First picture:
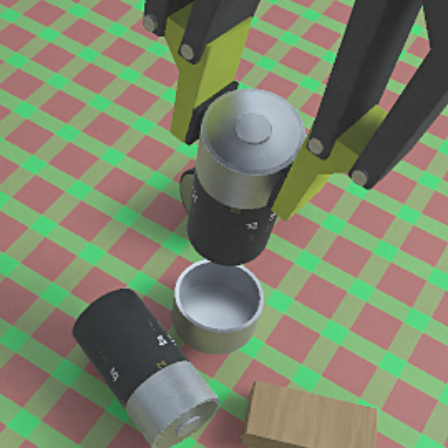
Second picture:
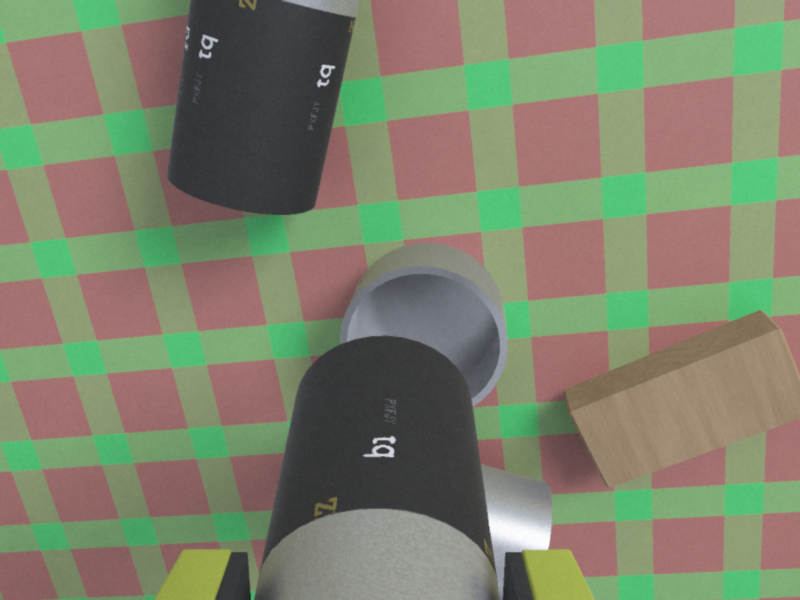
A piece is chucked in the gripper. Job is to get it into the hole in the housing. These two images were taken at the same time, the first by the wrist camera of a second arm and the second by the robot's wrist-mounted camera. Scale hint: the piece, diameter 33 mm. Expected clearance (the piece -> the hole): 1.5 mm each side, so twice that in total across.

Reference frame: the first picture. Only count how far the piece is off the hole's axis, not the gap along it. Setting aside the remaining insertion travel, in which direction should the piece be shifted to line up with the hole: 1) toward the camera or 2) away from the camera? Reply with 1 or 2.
1
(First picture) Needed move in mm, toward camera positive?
5.5 mm
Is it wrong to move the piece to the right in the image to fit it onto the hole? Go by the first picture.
No
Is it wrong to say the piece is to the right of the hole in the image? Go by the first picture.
Yes
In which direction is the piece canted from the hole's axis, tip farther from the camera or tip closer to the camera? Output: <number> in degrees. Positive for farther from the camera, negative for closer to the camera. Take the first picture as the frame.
10
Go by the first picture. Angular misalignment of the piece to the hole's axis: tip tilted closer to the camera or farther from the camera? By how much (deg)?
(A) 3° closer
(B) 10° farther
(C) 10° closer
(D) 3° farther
B
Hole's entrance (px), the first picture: (219, 294)
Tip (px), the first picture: (228, 229)
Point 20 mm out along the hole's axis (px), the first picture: (226, 267)
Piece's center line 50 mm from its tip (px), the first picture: (247, 151)
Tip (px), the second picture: (383, 409)
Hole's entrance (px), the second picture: (422, 346)
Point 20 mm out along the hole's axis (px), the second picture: (416, 385)
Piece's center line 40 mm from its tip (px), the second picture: (378, 587)
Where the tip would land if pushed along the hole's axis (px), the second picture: (401, 331)
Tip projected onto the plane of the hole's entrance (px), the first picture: (215, 283)
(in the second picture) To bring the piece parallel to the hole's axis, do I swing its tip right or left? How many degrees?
Right, 7°
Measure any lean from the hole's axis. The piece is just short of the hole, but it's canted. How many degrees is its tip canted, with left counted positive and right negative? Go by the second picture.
+7°
